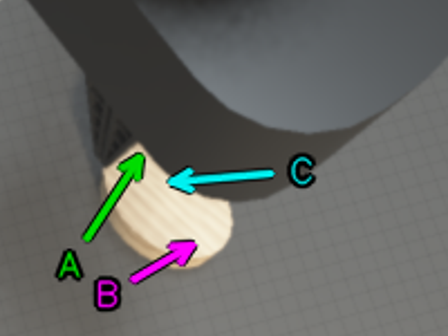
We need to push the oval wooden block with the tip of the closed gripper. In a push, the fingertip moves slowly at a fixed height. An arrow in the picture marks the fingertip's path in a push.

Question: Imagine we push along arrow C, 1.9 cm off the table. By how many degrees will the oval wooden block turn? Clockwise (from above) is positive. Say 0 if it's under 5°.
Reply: -12

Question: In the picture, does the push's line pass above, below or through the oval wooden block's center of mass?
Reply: Above it

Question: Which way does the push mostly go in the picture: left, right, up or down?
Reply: left

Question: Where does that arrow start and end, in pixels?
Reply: From [270, 173] to [172, 181]
